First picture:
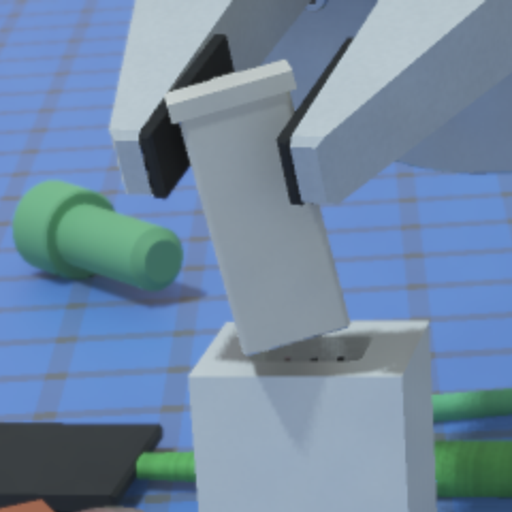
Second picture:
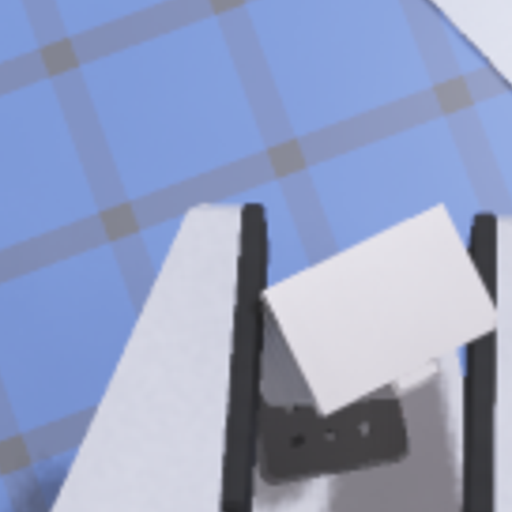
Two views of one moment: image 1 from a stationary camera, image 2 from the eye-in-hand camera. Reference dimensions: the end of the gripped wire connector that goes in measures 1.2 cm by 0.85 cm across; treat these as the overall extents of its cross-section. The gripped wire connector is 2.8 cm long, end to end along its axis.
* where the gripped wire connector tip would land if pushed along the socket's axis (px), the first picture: (297, 368)
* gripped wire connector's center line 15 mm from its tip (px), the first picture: (259, 201)
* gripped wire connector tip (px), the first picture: (295, 334)

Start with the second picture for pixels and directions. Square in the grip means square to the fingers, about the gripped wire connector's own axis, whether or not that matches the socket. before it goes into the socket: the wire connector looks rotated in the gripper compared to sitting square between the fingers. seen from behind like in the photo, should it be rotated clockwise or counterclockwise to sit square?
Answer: clockwise

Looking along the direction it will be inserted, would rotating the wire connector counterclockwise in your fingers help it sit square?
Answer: No

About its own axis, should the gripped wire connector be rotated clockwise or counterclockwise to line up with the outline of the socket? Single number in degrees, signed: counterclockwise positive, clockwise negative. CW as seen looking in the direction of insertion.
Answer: -16

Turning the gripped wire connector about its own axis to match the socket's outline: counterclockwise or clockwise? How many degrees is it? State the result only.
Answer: 16 degrees clockwise
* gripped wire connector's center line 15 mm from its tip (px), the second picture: (346, 319)
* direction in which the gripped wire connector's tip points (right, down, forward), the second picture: [-0.18, 0.13, 0.97]

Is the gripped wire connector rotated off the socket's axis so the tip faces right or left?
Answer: left

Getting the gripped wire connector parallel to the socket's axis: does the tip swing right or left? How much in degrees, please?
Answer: 12 degrees right
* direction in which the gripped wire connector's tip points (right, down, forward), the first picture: [0.26, 0.91, 0.33]
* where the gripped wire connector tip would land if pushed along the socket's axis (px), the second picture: (312, 331)
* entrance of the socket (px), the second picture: (326, 419)
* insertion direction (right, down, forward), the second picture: [0.02, 0.11, 0.99]
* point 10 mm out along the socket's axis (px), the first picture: (306, 261)

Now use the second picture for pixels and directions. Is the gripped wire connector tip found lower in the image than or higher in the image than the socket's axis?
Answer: higher
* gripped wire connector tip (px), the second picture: (311, 330)
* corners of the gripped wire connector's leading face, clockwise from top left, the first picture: (239, 340), (344, 310), (352, 327), (244, 357)
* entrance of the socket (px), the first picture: (311, 348)

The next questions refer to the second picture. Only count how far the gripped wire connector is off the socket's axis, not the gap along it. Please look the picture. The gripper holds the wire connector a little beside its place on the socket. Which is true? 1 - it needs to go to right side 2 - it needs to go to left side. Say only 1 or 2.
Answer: 1

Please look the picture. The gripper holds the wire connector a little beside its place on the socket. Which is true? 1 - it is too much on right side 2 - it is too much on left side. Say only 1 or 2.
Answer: 2
